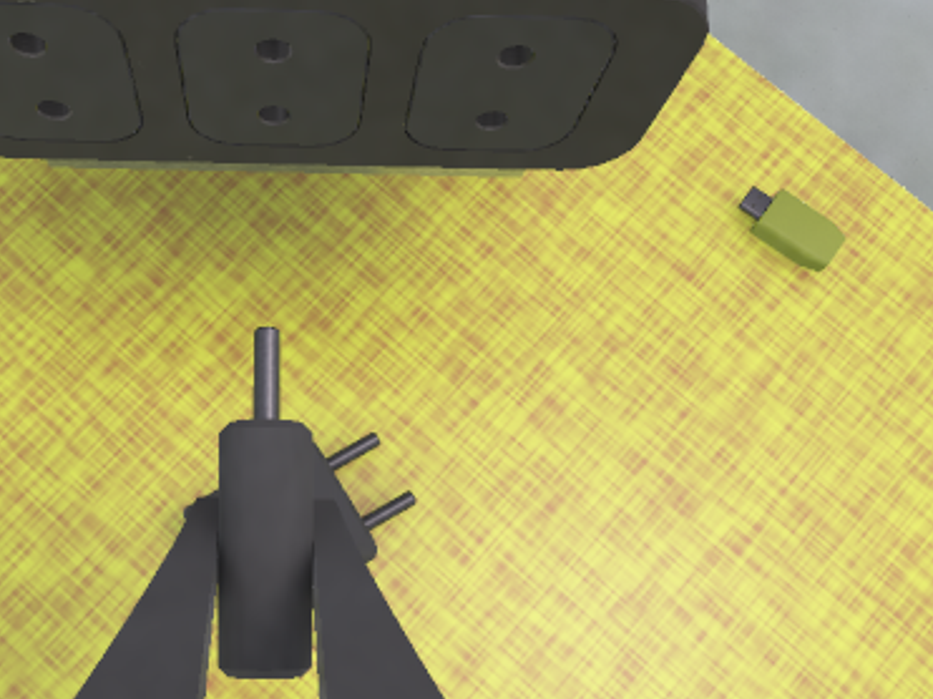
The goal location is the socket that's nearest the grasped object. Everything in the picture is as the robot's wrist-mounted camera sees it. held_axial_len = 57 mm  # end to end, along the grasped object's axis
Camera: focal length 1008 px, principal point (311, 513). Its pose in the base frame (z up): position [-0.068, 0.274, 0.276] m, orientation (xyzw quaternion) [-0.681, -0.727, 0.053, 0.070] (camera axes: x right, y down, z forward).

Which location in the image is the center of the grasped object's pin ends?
(266, 341)
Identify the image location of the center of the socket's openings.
(273, 85)
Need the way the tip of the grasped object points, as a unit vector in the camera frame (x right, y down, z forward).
[0.00, -1.00, 0.06]
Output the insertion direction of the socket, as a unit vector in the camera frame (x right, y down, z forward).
[0.01, -0.98, 0.17]
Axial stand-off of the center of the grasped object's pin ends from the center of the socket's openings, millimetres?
44.3 mm
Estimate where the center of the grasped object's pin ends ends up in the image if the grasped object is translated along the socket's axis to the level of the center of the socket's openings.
(270, 109)
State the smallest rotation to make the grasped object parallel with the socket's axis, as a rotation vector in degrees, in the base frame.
[0, -7, 0]
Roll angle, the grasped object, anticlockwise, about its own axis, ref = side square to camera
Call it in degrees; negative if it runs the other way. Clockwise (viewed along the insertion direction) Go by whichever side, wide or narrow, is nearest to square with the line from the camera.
-0.1
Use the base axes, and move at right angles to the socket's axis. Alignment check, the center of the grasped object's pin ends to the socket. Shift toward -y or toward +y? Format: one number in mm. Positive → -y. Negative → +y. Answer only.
-0.6
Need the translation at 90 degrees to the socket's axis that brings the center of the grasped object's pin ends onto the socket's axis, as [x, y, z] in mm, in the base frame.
[0.0, 0.6, 7.4]
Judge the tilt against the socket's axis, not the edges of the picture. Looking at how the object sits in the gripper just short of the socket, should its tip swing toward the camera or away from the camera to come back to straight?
Its tip should swing 6.8° away from the camera.
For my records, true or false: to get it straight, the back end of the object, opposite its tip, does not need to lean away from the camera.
True
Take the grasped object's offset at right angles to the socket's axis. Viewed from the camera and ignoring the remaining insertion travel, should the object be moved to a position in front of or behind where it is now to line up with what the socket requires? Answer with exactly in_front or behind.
in_front
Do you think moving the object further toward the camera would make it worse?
No
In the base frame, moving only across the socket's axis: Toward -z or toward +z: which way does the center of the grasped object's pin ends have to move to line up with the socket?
+z
